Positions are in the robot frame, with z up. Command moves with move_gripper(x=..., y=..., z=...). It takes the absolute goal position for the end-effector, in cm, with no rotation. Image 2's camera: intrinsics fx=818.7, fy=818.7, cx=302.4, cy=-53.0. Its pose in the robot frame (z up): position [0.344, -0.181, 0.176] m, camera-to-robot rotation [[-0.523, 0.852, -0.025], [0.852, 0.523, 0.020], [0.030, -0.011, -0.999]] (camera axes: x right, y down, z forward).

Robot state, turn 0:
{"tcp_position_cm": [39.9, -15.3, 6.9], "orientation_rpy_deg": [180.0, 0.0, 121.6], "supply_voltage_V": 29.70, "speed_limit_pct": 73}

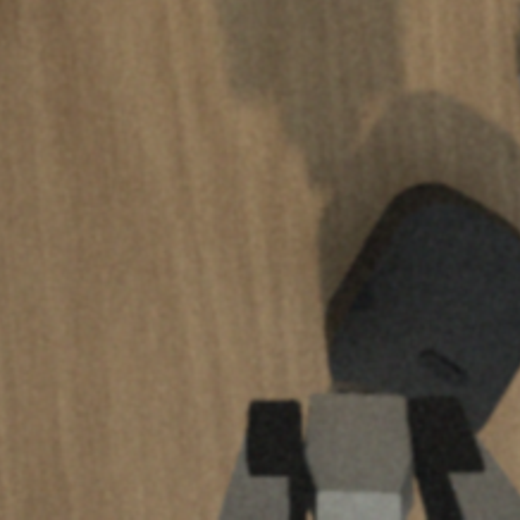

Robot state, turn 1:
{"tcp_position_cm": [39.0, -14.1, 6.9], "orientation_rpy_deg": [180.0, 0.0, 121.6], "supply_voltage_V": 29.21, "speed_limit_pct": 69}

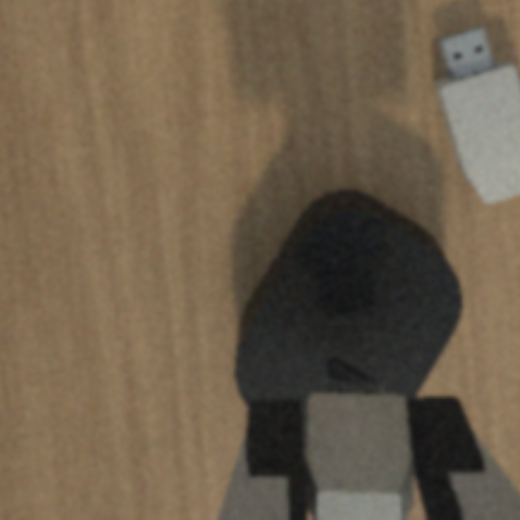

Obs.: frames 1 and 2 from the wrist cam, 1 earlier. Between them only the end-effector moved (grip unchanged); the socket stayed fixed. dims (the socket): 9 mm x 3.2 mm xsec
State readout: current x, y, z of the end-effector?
[39.0, -14.1, 6.9]
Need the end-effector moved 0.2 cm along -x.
move_gripper(x=38.8, y=-14.1, z=6.9)
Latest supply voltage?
29.21 V
